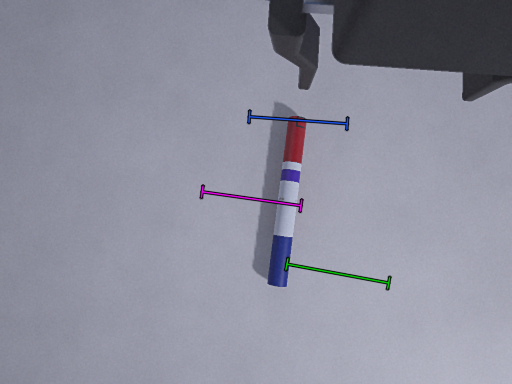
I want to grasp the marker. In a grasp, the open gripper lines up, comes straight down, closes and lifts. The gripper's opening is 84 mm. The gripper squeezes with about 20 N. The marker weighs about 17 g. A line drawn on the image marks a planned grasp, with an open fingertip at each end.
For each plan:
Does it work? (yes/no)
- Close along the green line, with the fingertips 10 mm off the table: no
